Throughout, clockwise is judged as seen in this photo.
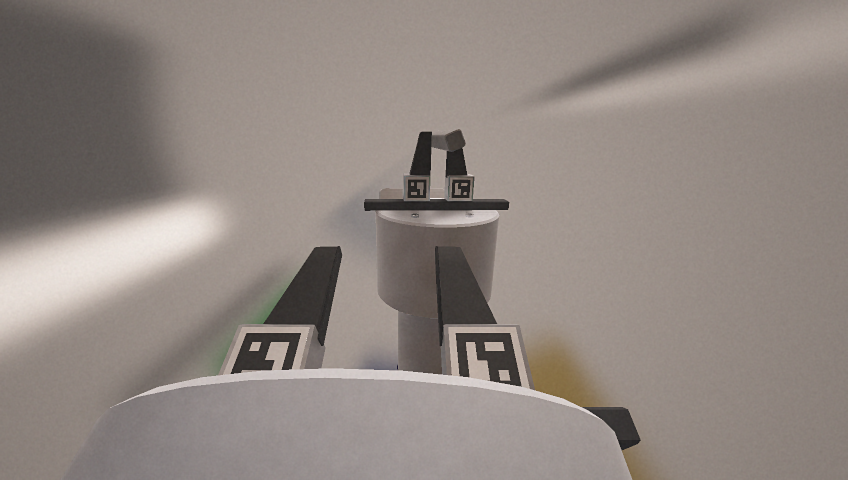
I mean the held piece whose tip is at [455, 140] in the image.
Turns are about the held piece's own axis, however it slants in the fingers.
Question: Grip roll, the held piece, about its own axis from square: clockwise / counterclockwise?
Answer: Counterclockwise

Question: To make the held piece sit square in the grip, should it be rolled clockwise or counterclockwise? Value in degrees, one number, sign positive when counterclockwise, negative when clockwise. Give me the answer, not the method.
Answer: -23
